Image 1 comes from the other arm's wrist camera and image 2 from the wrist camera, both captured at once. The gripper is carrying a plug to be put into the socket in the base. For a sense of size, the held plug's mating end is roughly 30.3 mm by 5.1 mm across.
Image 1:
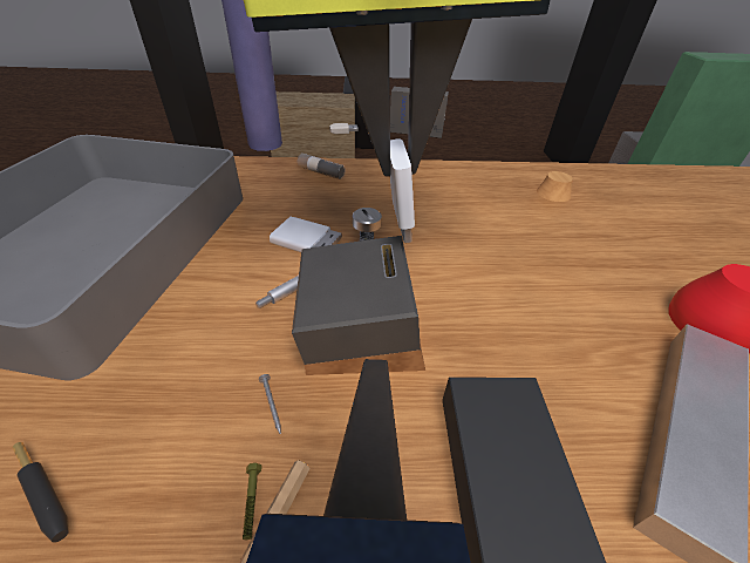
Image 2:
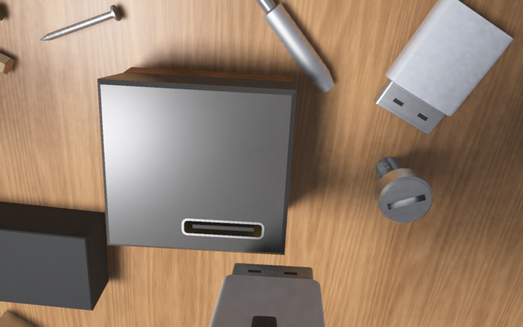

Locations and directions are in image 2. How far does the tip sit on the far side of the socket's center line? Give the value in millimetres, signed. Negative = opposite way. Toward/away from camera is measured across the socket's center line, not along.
11
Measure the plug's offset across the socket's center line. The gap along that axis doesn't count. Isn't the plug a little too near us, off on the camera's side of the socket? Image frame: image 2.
No
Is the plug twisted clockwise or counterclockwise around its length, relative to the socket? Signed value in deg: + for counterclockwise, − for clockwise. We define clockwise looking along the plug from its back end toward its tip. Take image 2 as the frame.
1
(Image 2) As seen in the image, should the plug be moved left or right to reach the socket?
Left
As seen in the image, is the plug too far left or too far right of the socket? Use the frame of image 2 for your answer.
Too far right
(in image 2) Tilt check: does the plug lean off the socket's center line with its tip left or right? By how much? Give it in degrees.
3° right
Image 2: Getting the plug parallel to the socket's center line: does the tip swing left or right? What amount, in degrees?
3° left
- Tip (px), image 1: (404, 227)
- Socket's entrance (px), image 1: (388, 260)
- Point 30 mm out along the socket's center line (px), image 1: (383, 218)
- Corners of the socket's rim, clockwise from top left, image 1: (381, 245), (390, 244), (395, 276), (386, 277)
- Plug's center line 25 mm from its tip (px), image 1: (401, 193)
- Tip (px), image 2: (273, 270)
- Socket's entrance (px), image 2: (222, 228)
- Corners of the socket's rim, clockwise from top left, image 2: (183, 220), (262, 224), (261, 237), (184, 233)
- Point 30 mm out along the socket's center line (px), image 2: (212, 269)
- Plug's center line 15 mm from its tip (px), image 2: (270, 293)
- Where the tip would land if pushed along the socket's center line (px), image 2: (273, 260)
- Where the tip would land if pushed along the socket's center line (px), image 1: (405, 237)
